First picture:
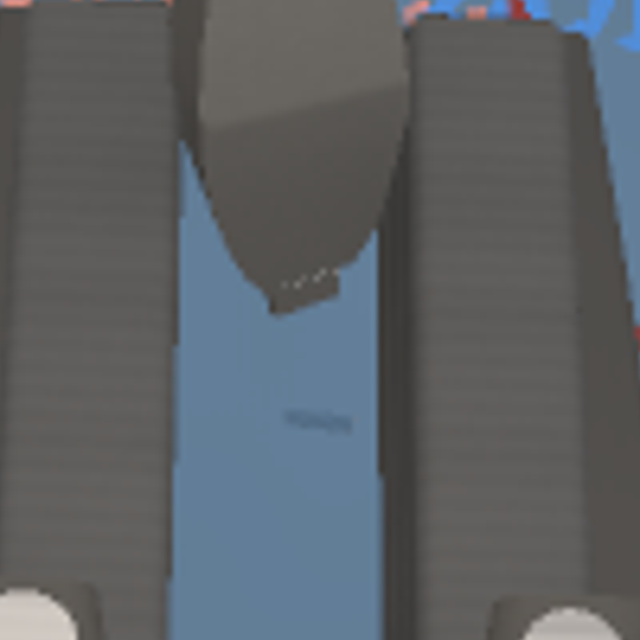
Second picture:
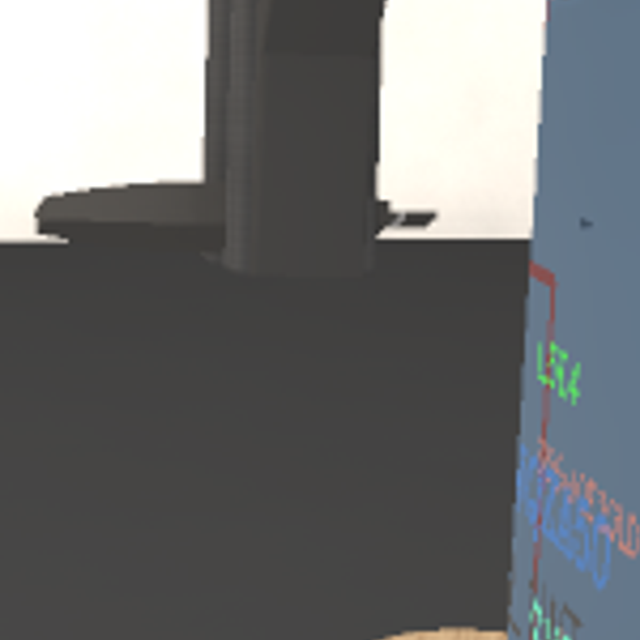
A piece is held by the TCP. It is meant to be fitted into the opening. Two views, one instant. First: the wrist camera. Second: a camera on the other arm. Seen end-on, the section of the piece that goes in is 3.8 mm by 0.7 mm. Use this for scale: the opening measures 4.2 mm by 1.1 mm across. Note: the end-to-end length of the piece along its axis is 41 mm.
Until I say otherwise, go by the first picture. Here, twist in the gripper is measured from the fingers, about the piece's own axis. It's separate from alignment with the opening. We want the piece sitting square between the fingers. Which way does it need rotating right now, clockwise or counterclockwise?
It needs rotating clockwise, by 20°.
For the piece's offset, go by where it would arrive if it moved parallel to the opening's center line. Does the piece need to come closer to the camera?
No.
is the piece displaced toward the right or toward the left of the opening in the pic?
toward the left
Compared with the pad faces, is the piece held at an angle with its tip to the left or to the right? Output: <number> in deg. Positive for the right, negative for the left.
7
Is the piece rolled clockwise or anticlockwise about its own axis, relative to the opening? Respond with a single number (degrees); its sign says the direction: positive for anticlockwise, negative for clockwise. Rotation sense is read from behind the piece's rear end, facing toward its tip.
25
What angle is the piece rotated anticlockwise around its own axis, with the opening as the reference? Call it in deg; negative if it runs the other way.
25
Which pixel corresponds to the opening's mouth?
(318, 421)
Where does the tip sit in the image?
(303, 302)
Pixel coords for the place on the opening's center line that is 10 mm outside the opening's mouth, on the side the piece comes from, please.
(336, 357)
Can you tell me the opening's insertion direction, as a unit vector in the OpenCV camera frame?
[-0.02, 0.47, 0.88]
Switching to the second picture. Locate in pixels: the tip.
(430, 220)
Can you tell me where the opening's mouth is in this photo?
(586, 225)
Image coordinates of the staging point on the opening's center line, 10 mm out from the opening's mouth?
(497, 223)
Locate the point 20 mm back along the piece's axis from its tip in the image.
(246, 217)
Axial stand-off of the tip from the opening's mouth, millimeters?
18 mm
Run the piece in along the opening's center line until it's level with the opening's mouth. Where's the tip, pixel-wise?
(593, 224)
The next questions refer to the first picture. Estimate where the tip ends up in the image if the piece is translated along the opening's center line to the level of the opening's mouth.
(274, 422)
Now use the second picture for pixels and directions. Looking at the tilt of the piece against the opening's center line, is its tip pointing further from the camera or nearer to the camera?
Further
